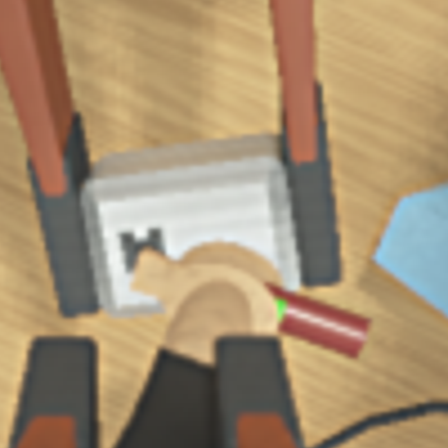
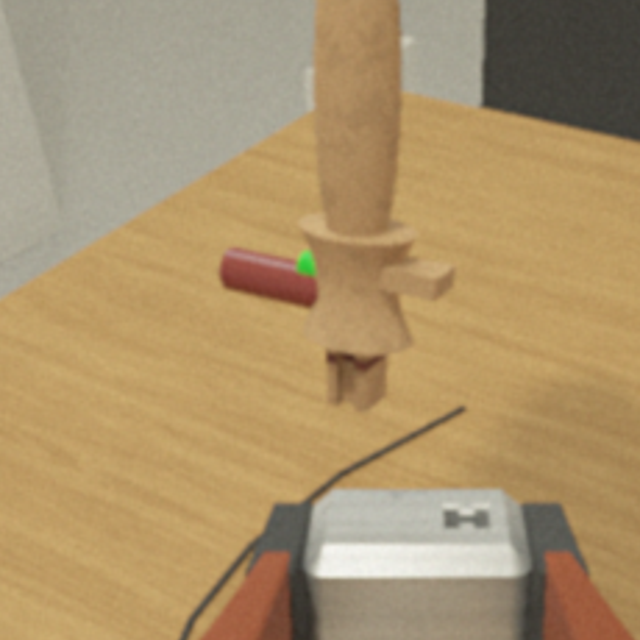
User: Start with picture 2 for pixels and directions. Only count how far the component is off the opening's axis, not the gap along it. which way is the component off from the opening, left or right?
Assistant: left

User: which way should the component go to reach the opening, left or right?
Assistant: right

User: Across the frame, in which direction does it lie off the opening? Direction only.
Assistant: left

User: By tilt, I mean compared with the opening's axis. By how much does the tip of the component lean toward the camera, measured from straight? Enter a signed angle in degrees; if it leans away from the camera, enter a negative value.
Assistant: -5°

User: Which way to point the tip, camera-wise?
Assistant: Toward the camera.

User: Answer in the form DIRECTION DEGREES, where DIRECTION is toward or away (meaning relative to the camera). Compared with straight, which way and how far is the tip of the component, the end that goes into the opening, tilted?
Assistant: away 5

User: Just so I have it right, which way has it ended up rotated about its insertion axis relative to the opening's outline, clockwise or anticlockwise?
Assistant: Clockwise

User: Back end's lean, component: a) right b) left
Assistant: a

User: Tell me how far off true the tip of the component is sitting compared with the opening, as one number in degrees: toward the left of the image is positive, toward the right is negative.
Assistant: 2°

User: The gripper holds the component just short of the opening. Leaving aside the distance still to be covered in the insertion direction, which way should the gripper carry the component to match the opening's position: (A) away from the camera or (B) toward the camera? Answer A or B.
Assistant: A
